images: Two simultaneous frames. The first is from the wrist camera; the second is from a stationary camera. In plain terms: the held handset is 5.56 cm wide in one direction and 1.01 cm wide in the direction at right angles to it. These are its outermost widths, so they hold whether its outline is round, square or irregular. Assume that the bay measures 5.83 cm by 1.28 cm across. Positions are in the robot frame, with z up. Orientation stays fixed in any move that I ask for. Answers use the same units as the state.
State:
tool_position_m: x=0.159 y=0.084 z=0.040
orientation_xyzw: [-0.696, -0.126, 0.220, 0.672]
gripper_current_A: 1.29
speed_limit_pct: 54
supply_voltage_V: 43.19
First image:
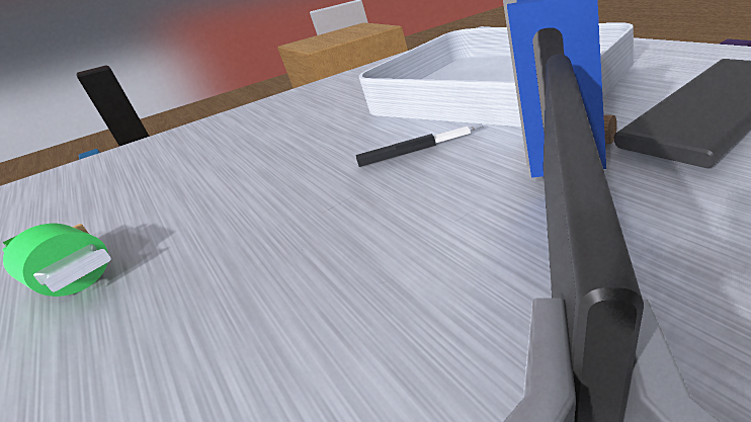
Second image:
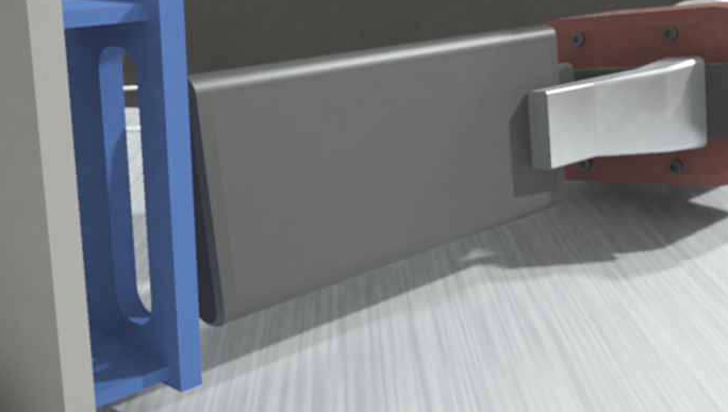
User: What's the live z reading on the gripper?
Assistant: 0.040 m
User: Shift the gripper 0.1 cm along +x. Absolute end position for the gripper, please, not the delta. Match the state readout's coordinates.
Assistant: x=0.160 y=0.084 z=0.040
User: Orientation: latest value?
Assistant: [-0.696, -0.126, 0.220, 0.672]
